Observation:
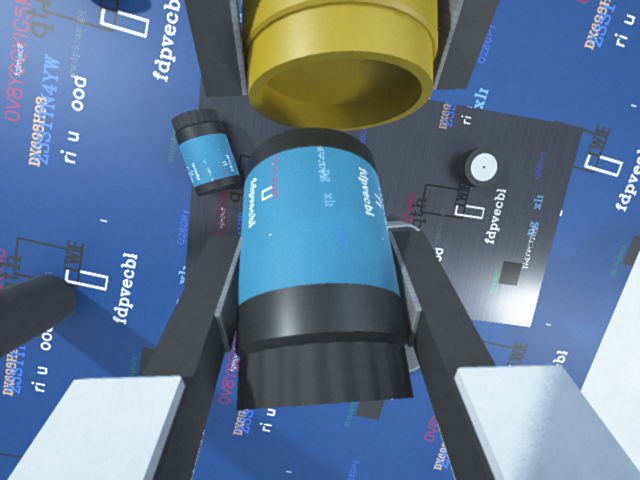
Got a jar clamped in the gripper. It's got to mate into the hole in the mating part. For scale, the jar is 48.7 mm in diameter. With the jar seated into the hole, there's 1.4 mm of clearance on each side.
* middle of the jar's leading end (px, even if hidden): (310, 173)
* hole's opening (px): (339, 102)
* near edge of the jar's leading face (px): (305, 128)
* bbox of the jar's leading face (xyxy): [251, 127, 369, 205]
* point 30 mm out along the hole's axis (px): (341, 194)
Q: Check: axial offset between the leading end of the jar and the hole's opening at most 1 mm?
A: no
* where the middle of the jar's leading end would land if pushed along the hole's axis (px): (309, 121)
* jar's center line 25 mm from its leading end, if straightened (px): (312, 238)
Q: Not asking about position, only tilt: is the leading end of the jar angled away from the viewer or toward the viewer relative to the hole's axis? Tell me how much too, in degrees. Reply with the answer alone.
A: 28° away
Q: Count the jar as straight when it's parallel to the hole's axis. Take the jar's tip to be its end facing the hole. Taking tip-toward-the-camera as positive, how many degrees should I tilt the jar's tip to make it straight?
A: 28 degrees
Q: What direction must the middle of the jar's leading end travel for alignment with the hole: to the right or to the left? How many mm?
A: 10.5 mm right
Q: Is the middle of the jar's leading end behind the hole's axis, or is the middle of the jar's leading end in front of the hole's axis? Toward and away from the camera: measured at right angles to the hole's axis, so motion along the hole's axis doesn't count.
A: behind
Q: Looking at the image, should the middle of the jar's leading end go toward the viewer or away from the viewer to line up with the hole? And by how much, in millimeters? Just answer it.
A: 17.0 mm toward
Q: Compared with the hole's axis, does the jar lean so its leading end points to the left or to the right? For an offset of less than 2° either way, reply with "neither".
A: left
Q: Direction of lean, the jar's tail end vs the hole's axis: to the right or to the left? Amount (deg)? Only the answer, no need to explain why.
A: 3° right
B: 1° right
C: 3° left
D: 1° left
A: A
